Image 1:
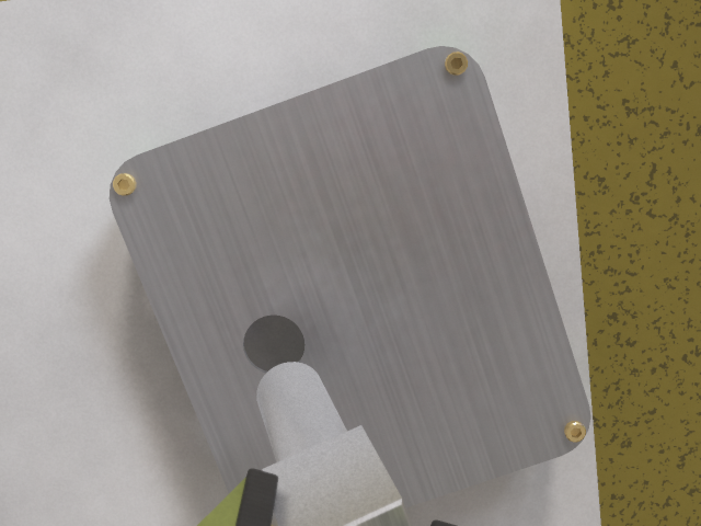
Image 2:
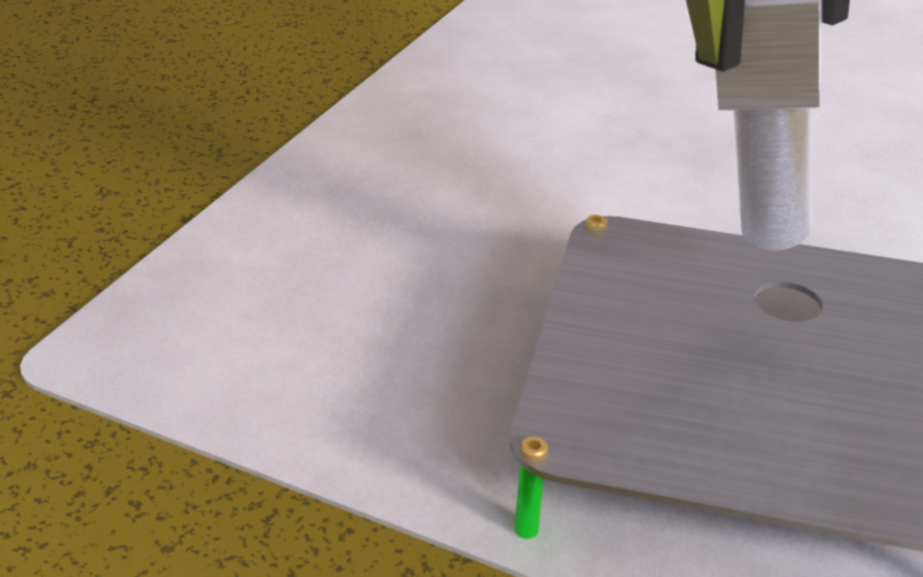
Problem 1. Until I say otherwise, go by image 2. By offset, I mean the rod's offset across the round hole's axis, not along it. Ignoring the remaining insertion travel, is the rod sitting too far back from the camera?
No.
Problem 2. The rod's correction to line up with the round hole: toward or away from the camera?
Away
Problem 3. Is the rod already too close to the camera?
Yes
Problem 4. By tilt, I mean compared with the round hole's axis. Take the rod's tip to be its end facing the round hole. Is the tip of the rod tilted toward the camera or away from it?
away
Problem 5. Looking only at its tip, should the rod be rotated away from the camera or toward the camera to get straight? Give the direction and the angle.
Toward the camera, 12°
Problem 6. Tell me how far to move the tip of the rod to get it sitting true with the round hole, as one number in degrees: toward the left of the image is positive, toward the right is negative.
10°
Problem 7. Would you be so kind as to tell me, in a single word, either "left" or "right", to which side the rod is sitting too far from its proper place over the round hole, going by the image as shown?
left
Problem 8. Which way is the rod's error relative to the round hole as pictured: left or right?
Left
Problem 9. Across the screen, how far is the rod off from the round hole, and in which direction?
5.7 mm to the left
